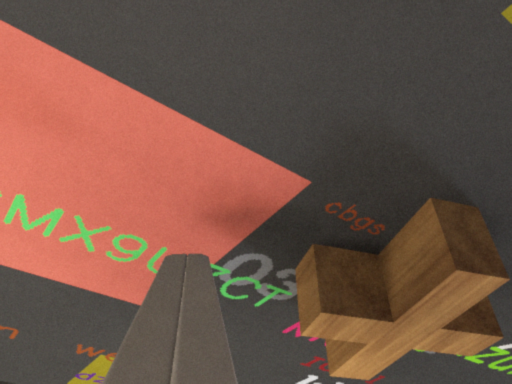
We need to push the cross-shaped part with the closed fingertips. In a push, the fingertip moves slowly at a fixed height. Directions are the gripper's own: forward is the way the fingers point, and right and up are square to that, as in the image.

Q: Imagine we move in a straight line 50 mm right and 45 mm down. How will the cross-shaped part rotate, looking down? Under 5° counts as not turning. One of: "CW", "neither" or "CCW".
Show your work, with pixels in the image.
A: The push goes from [188, 257] to [344, 327].
In the image, it goes mostly right.
The center of mass is at [395, 301]. Projected to the push's height, it's at [400, 324].
The push's line passes below the center of mass.
Pushing right, below the center of mass, turns it counterclockwise.
Answer: CCW
